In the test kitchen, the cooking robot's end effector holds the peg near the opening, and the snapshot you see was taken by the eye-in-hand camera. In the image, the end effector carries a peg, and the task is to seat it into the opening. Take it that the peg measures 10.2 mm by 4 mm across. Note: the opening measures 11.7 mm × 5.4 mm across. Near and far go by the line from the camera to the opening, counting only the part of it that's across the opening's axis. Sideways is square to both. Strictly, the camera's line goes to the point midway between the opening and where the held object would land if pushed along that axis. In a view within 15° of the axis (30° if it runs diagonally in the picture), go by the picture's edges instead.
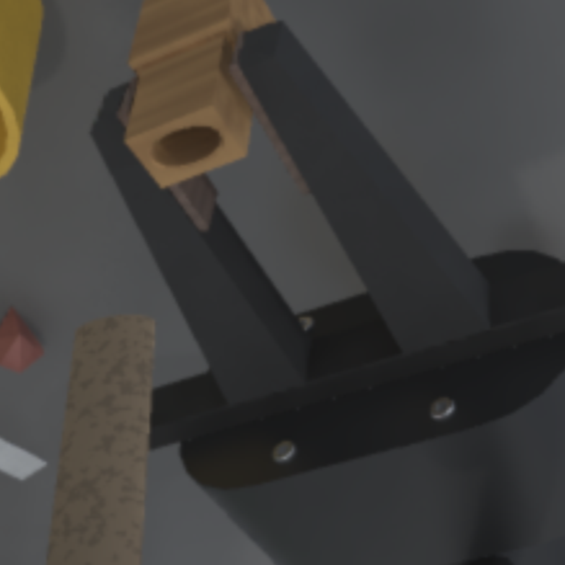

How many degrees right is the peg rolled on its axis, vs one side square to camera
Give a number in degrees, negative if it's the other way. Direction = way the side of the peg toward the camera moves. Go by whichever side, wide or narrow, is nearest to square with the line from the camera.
-27
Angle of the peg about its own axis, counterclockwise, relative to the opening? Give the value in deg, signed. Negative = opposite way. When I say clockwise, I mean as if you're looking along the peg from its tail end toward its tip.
-15
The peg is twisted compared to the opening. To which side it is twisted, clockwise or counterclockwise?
Clockwise
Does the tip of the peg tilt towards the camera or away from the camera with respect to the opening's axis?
Away
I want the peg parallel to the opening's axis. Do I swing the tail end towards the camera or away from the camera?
Away
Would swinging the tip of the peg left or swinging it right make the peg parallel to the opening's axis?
Right
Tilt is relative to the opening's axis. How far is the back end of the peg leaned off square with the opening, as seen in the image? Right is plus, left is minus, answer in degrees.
4°
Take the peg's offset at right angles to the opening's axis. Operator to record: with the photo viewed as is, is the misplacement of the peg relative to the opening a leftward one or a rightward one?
Leftward
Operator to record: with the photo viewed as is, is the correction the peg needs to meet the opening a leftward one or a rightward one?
Rightward
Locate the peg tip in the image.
(115, 328)
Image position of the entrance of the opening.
(185, 148)
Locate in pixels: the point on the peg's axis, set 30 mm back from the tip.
(98, 515)
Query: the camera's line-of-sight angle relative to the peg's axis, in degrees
42°
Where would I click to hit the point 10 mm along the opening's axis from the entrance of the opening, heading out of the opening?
(177, 193)
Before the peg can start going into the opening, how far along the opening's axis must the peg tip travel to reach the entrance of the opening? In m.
0.0382 m
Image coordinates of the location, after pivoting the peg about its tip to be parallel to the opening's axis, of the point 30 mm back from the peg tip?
(72, 527)
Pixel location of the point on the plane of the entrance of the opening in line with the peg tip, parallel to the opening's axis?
(156, 136)
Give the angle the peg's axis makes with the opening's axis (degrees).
7°
